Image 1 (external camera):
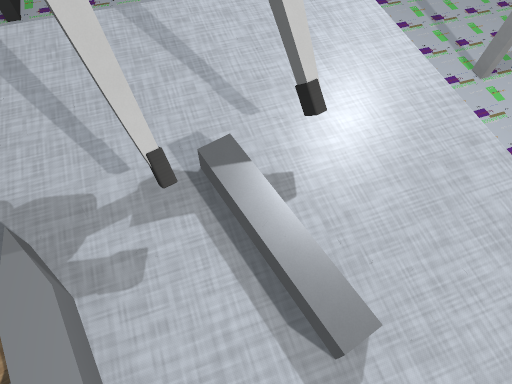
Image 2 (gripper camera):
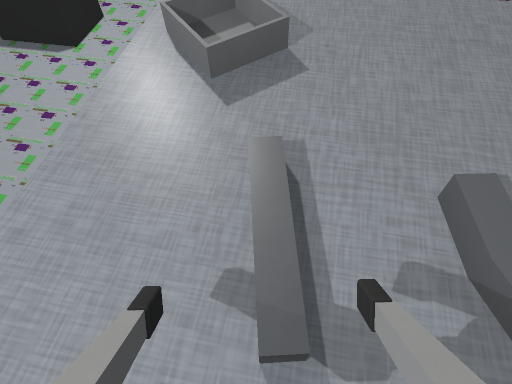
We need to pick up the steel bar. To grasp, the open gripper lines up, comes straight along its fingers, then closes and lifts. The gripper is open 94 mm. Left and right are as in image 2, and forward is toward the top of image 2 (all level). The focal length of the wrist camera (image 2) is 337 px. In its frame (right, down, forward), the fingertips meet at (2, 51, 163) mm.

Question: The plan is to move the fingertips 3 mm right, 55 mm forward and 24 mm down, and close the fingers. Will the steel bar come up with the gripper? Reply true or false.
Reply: true
